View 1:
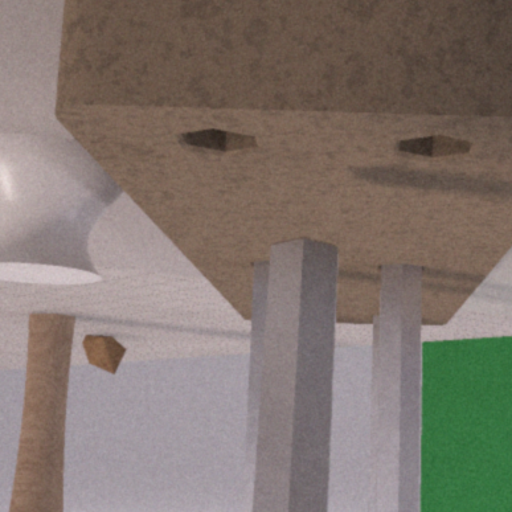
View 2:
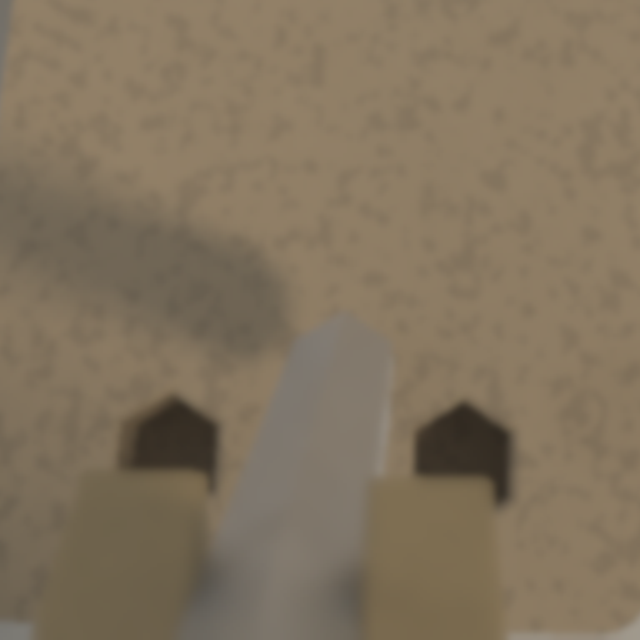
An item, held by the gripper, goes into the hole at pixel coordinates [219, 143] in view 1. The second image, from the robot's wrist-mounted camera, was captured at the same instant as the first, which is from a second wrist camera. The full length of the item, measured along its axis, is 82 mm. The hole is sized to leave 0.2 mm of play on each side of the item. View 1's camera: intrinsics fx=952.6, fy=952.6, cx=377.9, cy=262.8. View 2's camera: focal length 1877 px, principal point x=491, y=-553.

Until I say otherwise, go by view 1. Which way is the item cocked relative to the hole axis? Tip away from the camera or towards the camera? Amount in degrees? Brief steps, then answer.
If it were straight, the item would be seen about 79° from end-on
It's seen about 67° from end-on
Its rear end leans 79 - 67 = 12° towards the camera, so its tip points away from the camera
Answer: away, 12°
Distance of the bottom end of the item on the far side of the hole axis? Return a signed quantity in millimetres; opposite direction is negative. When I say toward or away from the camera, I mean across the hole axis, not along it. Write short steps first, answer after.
Tip at x=305, y=249, hole at x=219, y=143
Gap along the axis ≈ 9.2 mm
Pushed straight in, it lands at x=308, y=161
Its miss has a component of 13.3 px away from the camera
Scale that way ≈ 2.87 px/mm
Offset = 13.3 / 2.87 = 4.6 mm
Answer: 4.6
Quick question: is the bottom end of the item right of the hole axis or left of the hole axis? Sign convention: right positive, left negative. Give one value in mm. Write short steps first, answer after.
Tip at x=305, y=249, hole at x=219, y=143
Gap along the axis ≈ 9.2 mm
Pushed straight in, it lands at x=308, y=161
Its miss has a component of 89.8 px right
Scale that way ≈ 10.04 px/mm
Offset = 89.8 / 10.04 = 8.9 mm
Answer: 8.9
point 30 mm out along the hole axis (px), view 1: x=202, y=457
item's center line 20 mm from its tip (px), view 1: x=294, y=446
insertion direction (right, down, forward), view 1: [0.02, -0.98, 0.18]
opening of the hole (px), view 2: x=462, y=463
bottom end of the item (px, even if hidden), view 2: x=342, y=370
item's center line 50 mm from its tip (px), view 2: x=286, y=600
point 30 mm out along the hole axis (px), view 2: x=468, y=470
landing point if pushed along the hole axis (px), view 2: x=348, y=374
